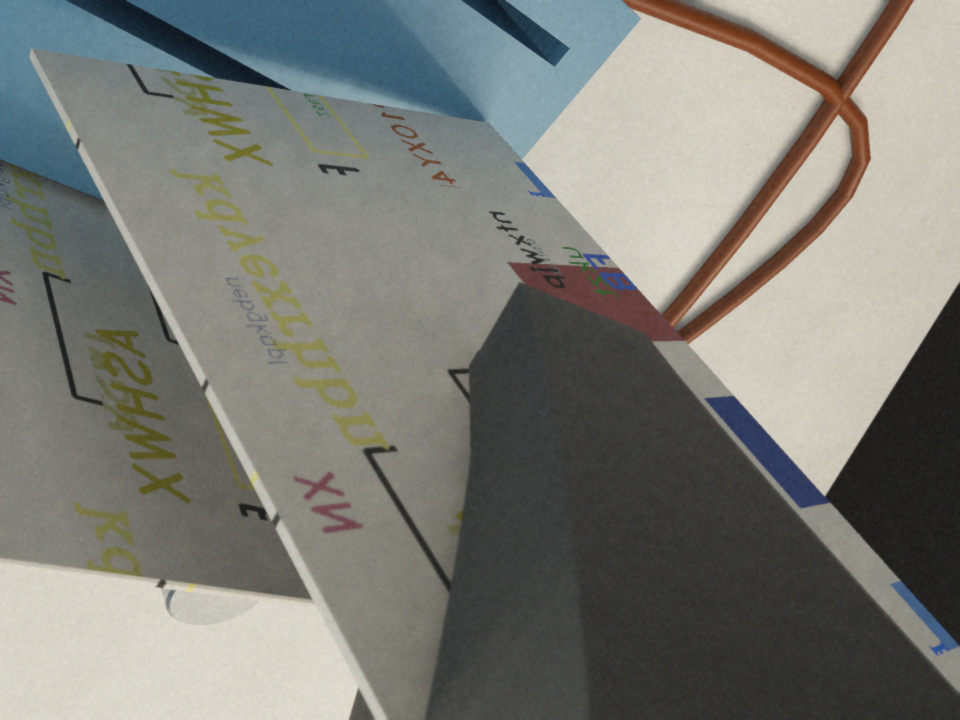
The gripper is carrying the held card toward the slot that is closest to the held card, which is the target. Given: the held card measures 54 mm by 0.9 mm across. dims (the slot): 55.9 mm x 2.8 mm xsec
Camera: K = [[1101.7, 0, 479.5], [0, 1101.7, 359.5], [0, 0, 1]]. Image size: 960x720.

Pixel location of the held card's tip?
[293, 93]
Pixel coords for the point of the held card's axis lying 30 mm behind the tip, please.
[429, 276]
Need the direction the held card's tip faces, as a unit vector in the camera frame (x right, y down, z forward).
[-0.50, -0.68, 0.54]
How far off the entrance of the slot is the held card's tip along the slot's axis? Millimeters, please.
4 mm
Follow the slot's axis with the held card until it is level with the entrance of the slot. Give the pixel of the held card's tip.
[283, 76]
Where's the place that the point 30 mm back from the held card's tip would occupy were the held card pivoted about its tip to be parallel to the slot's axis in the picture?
[393, 272]
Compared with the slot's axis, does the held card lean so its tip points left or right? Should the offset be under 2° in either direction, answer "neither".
Left
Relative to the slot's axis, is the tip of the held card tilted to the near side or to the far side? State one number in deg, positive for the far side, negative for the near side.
-5.4
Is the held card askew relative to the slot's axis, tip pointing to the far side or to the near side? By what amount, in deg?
Near side, 5.4°
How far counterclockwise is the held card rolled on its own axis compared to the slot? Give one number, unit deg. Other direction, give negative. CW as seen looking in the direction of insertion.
+15.1
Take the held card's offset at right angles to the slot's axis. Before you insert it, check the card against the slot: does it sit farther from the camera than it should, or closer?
Closer
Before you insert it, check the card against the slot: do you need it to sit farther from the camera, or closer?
Farther
